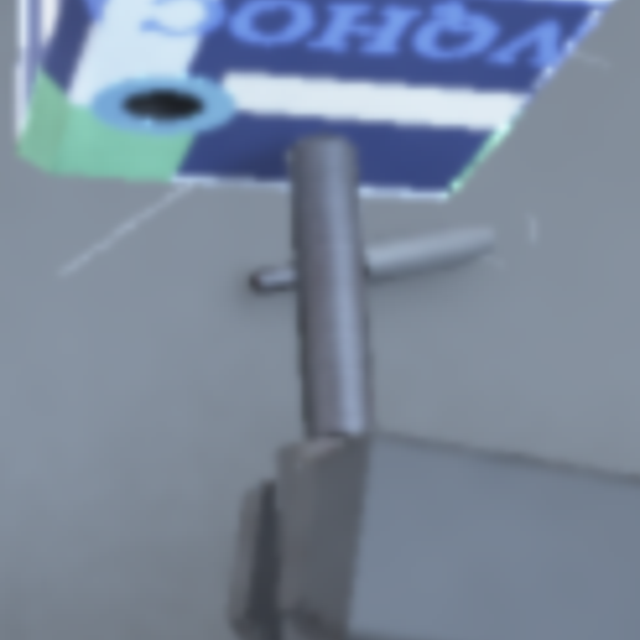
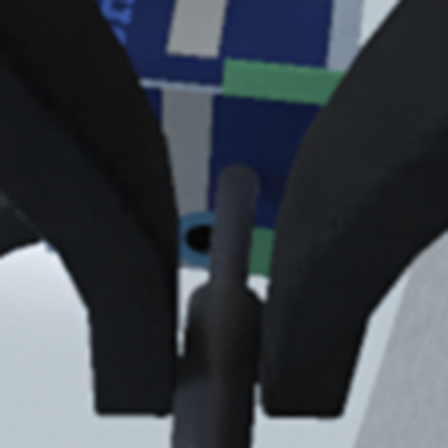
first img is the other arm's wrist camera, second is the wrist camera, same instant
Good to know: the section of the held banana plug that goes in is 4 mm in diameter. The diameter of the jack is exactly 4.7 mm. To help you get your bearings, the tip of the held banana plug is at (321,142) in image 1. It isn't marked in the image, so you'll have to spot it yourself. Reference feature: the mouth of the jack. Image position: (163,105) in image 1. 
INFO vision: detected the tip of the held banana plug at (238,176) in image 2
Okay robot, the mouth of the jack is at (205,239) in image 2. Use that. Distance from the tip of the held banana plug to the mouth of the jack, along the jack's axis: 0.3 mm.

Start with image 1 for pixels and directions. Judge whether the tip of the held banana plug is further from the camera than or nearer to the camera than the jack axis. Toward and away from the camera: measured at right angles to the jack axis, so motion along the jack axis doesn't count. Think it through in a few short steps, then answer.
Image 1: tip at (321,142), jack at (163,105)
Image 2: tip at (238,176), jack at (205,239)
Let g be the gap along the axis, d the offset away from image 1's camera, and s the offset to the right in image 1
s ≈ 8.9 mm
In image 1 it looks 2.1 mm out along the axis: 0.92 g + 0.4 d - 0.02 s = 2.1
In image 2 it looks 2.3 mm across the axis (right is positive): 0.96 d - 0.28 s = 2.3
Solving: g = 0.3 mm, d = 5.0 mm
Final answer: Further

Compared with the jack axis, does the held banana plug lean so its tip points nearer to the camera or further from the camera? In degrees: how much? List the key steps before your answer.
If it were straight, the held banana plug would be seen about 68° from end-on
It's seen about 70° from end-on
Its tail end leans 70 - 68 = 2° further from the camera, so its tip points nearer to the camera
Final answer: Nearer, 2 deg

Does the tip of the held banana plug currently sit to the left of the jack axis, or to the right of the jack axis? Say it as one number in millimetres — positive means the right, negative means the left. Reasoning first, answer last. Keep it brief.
Tip at (321,142), jack at (163,105)
Gap along the axis ≈ 0.3 mm
Pushed straight in, it lands at (320,137)
Its miss has a component of 157.1 px to the right
Scale that way ≈ 17.68 px/mm
Offset = 157.1 / 17.68 = 8.9 mm
Final answer: 8.9
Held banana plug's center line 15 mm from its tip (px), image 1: (337,396)
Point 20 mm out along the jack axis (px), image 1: (162,457)
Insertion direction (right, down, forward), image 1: [0.00, -0.93, 0.37]
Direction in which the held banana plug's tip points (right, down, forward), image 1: [-0.04, -0.94, 0.33]
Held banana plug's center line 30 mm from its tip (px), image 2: (215,406)
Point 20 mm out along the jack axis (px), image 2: (182,387)
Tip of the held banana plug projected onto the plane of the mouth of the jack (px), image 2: (238,174)

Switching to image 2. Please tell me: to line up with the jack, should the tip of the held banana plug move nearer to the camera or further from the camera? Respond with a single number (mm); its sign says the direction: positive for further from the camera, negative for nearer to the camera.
9.9

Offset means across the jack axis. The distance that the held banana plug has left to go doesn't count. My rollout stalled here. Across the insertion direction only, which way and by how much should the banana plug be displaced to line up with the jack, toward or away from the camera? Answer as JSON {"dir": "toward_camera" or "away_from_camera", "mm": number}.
{"dir": "away_from_camera", "mm": 9.9}
